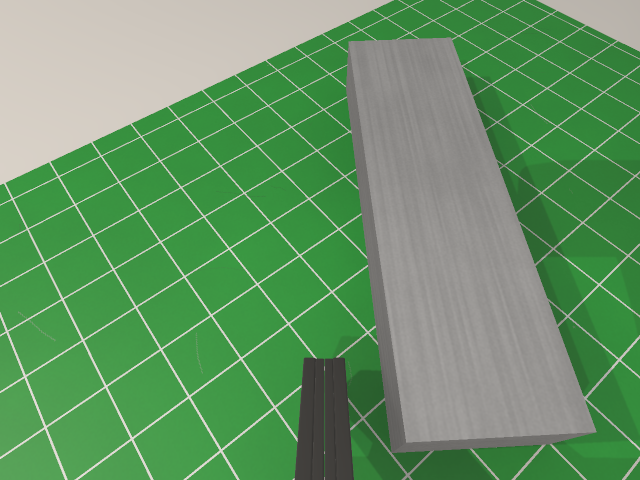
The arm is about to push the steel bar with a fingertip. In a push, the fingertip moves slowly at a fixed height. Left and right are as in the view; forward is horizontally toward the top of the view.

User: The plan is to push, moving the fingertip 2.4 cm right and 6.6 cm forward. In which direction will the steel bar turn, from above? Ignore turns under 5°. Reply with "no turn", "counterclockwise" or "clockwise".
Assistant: no turn
